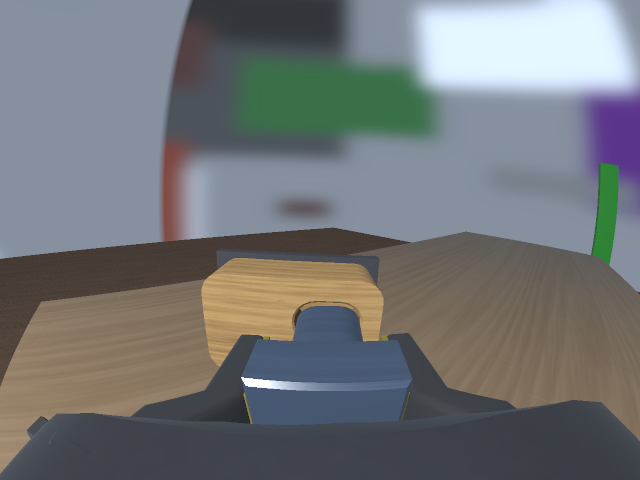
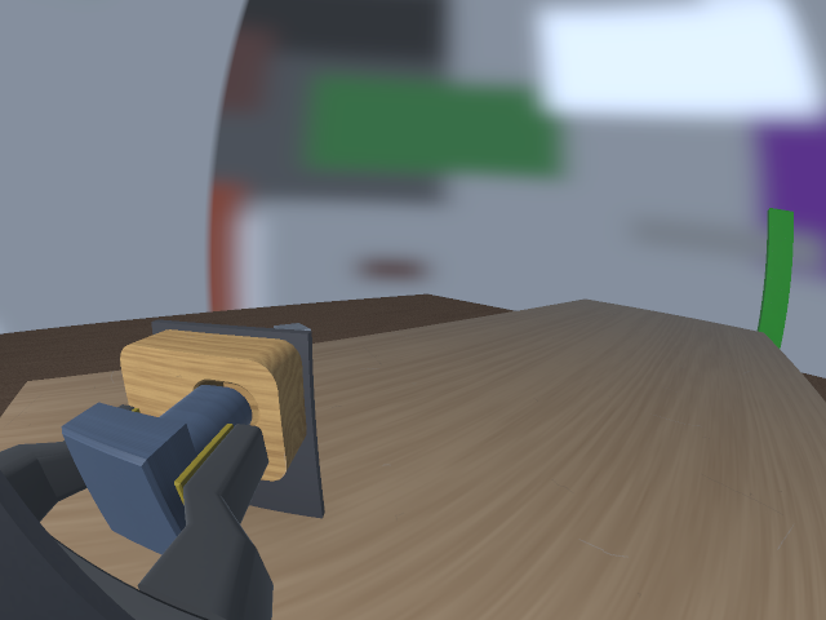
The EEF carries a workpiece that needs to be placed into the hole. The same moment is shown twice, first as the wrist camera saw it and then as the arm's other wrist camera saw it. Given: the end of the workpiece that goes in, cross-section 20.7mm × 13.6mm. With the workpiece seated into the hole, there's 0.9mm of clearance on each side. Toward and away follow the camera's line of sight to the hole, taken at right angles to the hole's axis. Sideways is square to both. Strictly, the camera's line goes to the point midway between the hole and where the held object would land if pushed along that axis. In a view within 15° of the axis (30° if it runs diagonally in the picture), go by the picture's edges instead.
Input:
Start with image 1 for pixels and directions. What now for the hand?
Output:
Swing the workpiece's back end 3° closer to the camera, pivoting on its tip. Turn it 3° clockwise, as seen from its back end. Move the workpiece 1 mm farther from the camera. Then slide it straight in.
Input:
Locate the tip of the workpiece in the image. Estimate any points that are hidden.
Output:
(328, 322)
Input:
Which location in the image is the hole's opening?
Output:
(327, 324)
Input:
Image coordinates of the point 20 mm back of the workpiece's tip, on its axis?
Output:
(327, 359)
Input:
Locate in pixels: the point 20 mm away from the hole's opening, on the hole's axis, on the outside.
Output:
(329, 358)
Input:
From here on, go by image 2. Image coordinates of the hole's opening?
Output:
(224, 407)
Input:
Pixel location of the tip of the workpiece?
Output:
(223, 405)
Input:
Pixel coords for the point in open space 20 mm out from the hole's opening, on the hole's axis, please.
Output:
(187, 441)
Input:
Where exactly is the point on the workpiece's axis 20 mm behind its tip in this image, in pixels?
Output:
(185, 442)
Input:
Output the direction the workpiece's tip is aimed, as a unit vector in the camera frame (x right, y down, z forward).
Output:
[0.03, -0.23, 0.97]
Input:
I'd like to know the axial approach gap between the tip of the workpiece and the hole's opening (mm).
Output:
1
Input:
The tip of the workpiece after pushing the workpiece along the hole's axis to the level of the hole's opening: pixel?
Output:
(224, 404)
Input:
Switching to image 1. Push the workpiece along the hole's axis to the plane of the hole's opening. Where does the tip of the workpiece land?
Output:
(328, 321)
